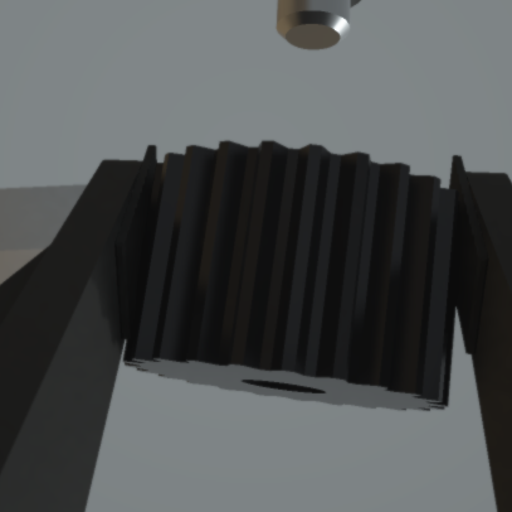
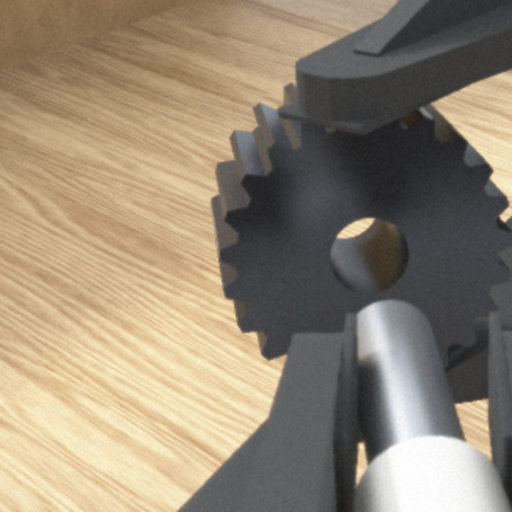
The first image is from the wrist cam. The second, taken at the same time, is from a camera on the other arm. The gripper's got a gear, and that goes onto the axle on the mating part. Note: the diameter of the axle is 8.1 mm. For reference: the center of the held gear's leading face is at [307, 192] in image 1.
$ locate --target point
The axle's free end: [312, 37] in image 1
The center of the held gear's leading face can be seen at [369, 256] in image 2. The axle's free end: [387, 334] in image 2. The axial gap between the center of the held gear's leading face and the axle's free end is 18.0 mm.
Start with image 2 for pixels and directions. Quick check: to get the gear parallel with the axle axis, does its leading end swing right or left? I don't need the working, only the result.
Left
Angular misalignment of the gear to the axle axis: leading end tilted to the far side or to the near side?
Near side
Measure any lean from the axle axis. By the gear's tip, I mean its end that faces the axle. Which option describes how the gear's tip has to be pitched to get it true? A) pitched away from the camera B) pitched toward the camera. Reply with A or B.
A
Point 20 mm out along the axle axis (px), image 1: [307, 210]
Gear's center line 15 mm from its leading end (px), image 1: [289, 337]
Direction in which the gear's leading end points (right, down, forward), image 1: [0.14, -0.95, 0.28]
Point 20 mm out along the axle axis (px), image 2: [367, 249]
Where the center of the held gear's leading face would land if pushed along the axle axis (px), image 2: [388, 334]
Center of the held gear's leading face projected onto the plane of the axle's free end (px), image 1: [312, 36]
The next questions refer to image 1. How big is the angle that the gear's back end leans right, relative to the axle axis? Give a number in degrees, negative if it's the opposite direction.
-5
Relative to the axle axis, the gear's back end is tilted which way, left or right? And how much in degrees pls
Left, 5°
